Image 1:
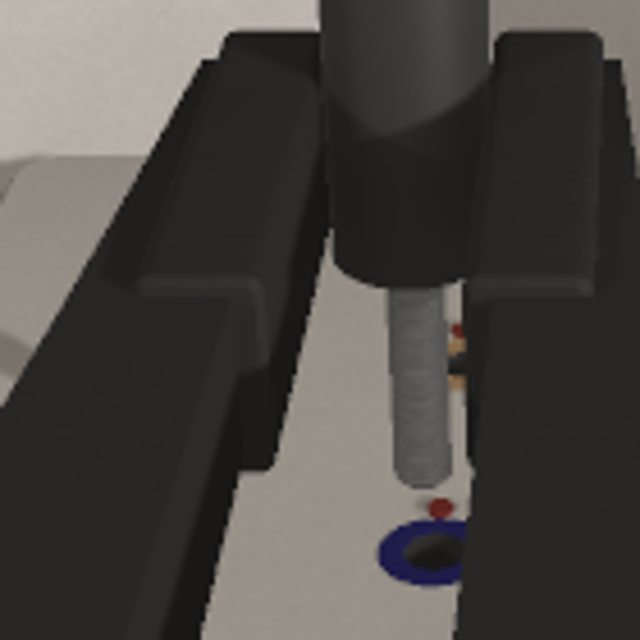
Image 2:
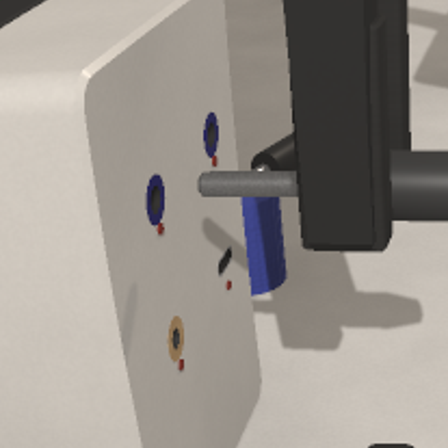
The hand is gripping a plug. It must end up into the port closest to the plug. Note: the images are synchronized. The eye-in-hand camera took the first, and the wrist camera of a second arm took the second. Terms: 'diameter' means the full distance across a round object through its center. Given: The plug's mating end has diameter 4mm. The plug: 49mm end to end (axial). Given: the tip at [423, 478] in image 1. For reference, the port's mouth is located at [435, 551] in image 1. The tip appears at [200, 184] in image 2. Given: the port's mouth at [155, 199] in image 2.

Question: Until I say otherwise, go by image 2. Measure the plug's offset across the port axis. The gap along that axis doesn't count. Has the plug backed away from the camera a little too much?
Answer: No
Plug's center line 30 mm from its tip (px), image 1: [407, 86]
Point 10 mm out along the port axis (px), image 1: [430, 431]
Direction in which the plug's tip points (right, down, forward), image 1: [0.00, 0.92, 0.40]
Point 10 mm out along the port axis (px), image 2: [214, 200]
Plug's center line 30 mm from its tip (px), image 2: [387, 185]
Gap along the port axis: 7.8 mm
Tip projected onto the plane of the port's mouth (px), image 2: [154, 184]
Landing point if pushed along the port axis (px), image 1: [427, 572]
